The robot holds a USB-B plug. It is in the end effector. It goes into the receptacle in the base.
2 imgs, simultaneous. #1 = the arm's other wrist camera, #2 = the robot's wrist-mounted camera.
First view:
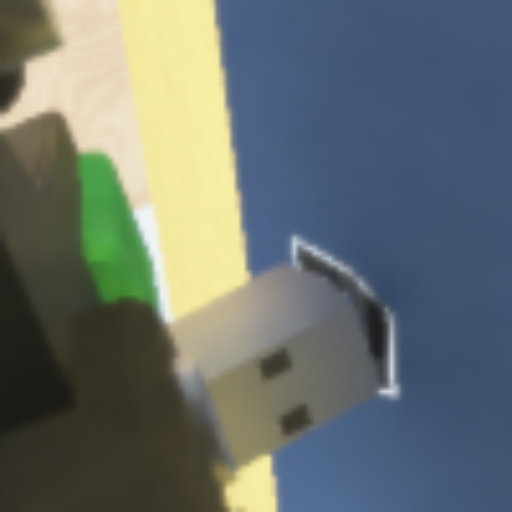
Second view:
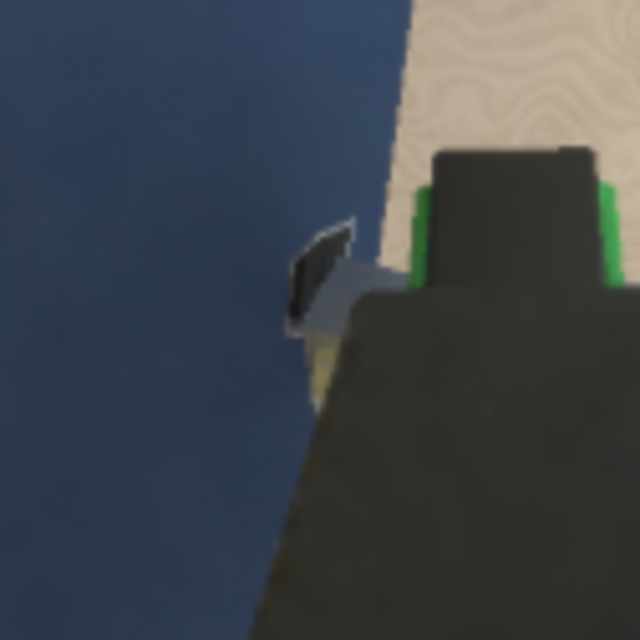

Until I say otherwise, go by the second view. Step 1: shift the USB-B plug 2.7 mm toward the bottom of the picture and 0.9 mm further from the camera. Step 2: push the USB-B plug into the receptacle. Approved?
Not yet. That move goes the wrong way. Tilt the USB-B plug's rear end 6° toward the bottom of the picture and 6° nearer to the camera, pivoting on its tip. Roll it 21° clockwise, as seen from its rear end. Move the USB-B plug 2.7 mm toward the top of the picture and 0.9 mm further from the camera. Then guide it straight in.

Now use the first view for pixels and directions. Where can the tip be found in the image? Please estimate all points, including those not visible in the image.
(338, 332)

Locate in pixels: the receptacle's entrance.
(344, 324)

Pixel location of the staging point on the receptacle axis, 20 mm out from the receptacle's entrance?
(75, 496)

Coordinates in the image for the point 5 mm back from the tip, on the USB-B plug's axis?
(265, 372)

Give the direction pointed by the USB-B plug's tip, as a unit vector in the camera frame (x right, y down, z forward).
[0.87, -0.47, 0.17]

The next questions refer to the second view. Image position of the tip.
(324, 321)

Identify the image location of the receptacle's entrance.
(318, 283)

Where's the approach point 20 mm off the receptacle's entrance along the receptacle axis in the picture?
(537, 366)

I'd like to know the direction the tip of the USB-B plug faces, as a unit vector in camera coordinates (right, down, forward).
[-0.94, -0.25, 0.24]

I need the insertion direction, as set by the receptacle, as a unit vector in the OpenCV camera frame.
[-0.88, -0.34, 0.34]

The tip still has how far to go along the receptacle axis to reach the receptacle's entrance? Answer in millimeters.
2.2 mm

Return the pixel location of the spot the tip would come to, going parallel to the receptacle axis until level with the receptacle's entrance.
(300, 312)

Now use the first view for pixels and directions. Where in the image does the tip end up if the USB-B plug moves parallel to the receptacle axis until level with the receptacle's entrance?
(367, 314)
